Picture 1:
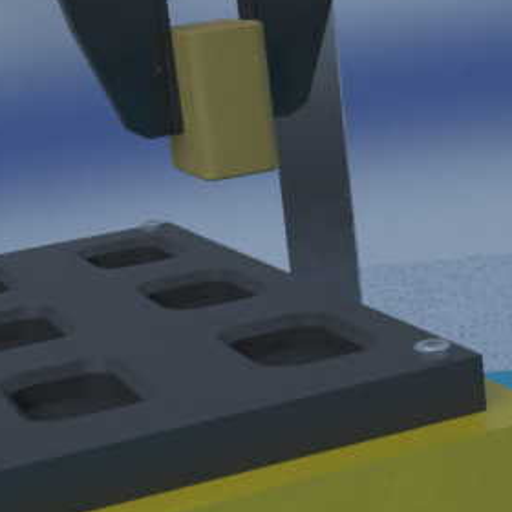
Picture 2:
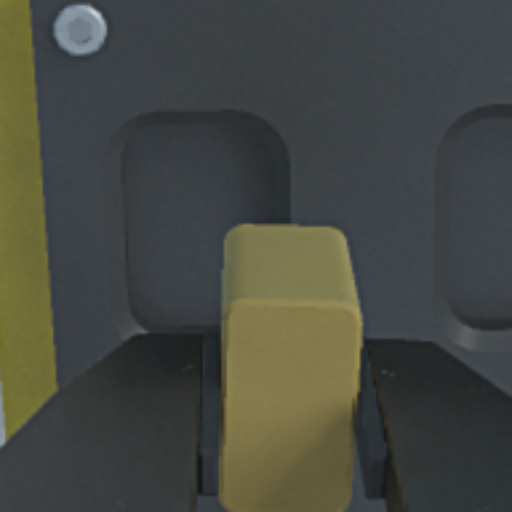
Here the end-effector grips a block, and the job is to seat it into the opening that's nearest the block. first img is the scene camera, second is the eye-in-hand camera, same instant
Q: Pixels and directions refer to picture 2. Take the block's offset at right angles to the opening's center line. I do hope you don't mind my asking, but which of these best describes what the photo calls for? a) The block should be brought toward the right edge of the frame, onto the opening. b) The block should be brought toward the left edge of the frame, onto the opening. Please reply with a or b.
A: b
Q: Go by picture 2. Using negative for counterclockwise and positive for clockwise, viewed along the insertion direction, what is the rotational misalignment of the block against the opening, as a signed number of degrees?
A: +3°
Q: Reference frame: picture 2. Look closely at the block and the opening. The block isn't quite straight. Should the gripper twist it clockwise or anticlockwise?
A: anticlockwise
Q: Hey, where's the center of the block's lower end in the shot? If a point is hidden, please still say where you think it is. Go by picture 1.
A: [224, 169]
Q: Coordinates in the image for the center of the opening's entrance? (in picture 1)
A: [295, 337]
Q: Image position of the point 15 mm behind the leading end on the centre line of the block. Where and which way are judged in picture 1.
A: [212, 72]
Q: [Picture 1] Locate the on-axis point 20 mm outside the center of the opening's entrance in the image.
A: [282, 219]
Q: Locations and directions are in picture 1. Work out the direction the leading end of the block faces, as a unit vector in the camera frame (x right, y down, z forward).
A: [0.12, 0.94, 0.30]
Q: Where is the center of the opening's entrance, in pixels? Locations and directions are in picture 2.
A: [199, 238]
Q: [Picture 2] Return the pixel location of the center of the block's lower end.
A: [282, 323]
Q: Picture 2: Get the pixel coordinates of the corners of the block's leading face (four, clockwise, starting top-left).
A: [229, 227], [342, 230], [332, 415], [224, 412]
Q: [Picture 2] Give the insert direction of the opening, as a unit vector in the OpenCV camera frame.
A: [-0.03, -0.38, 0.92]
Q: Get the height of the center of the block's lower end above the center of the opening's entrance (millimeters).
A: 29.9
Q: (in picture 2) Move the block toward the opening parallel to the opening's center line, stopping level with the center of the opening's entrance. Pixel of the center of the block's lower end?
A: [275, 233]
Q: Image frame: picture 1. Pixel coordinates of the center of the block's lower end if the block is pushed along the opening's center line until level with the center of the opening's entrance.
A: [247, 349]
